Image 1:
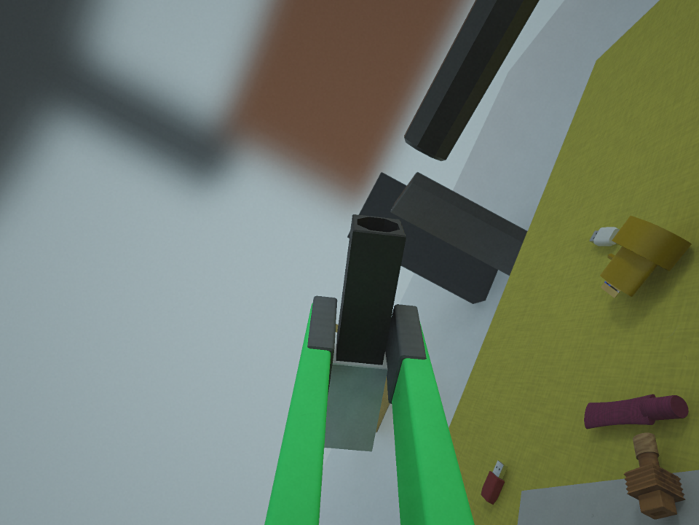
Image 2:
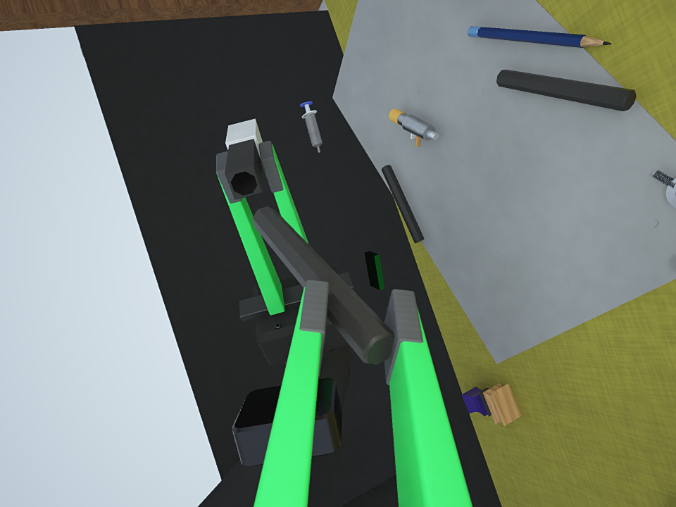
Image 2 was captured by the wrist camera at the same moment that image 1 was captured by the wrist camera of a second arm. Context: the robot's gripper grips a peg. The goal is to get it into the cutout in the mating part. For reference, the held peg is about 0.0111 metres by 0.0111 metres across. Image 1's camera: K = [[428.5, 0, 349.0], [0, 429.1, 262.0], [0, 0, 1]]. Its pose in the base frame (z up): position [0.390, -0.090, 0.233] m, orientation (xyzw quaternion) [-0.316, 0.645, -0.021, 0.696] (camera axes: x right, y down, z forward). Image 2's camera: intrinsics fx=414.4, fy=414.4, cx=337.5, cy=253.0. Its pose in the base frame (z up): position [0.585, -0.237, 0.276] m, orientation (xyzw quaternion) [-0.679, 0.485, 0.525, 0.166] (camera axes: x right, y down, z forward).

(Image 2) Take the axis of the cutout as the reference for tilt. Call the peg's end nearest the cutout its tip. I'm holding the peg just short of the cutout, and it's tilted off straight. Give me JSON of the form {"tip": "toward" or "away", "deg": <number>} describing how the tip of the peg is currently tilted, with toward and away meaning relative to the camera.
{"tip": "away", "deg": 4}
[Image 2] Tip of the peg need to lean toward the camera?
Yes
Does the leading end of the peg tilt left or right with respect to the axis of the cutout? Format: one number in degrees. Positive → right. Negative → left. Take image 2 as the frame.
-19
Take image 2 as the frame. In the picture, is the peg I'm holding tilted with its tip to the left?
Yes
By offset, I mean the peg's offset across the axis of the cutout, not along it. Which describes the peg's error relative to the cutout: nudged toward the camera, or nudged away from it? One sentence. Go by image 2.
It's nudged away from the camera.
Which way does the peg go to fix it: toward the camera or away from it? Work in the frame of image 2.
Toward the camera, 6.5 mm.
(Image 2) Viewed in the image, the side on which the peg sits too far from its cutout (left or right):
Right
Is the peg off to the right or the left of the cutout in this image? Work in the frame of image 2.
The right
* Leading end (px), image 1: [423, 150]
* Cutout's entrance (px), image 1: [378, 224]
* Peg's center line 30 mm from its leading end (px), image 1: [495, 21]
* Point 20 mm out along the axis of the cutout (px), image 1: [389, 151]
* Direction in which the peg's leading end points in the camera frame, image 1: [-0.44, 0.81, 0.40]
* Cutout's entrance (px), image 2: [244, 183]
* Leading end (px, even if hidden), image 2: [264, 217]
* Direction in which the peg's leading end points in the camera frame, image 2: [-0.48, -0.46, 0.74]
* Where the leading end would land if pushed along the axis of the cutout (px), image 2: [263, 196]
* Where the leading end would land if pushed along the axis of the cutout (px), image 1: [406, 238]
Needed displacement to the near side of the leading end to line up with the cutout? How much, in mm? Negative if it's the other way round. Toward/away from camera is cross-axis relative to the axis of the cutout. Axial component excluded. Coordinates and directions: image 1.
-7.9
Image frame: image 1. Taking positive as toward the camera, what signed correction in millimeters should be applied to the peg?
-7.9 mm
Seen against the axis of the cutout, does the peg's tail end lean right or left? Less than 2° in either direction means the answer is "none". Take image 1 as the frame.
Right
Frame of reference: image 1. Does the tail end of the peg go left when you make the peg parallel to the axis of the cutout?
Yes
